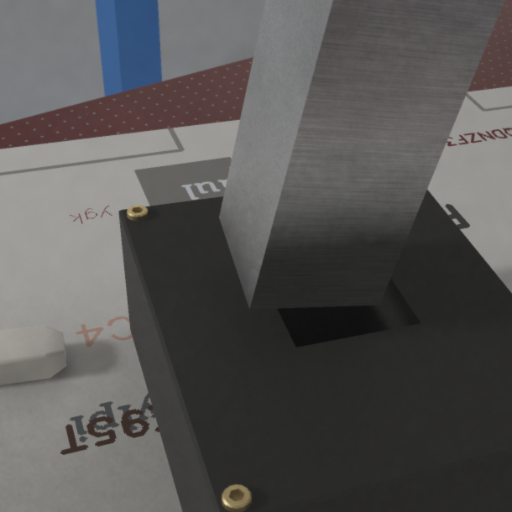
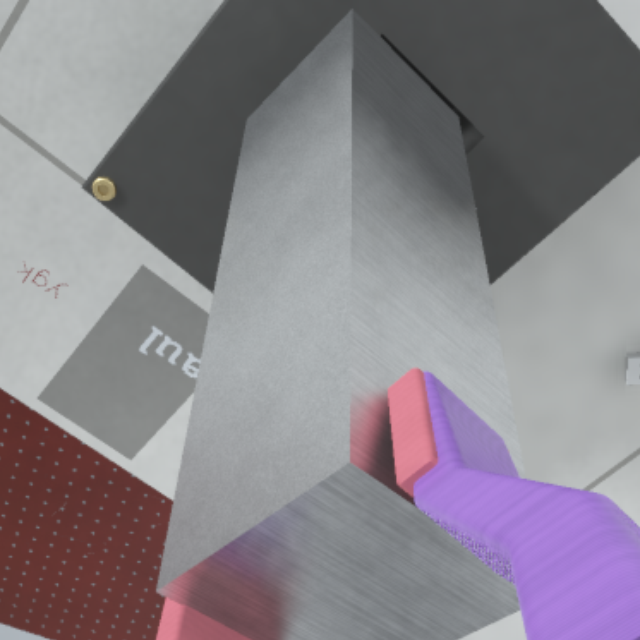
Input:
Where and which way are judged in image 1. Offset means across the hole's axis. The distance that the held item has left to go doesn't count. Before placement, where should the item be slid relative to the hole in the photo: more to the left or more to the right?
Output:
It should be slid more to the right.

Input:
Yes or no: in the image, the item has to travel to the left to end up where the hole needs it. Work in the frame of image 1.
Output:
No

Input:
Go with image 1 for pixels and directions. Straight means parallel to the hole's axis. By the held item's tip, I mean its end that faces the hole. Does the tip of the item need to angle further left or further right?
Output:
Further right

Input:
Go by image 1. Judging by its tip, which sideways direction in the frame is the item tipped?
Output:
Left

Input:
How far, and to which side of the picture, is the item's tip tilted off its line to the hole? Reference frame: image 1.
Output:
10° to the left

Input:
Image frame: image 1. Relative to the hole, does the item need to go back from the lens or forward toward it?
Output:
Back from the lens, 4 mm.

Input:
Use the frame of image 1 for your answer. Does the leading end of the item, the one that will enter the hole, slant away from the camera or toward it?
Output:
away

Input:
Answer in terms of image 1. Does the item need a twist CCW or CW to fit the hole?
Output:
It needs a 2° twist CCW.

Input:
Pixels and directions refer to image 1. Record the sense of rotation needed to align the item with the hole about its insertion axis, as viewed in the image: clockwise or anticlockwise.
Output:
anticlockwise
